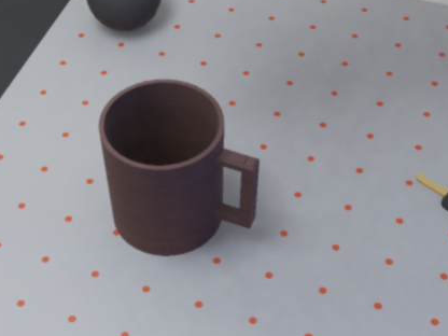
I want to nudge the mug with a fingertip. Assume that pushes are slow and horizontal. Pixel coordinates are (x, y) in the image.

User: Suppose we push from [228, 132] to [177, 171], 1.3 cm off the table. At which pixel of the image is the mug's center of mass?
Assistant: [172, 178]

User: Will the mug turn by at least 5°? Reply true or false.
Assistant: true
